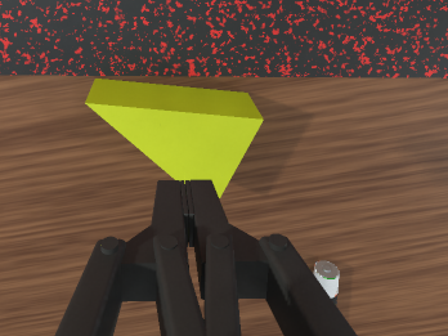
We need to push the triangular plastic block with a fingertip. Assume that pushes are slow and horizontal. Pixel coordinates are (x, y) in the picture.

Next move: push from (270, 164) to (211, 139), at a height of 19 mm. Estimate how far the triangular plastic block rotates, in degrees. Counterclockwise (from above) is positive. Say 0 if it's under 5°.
0
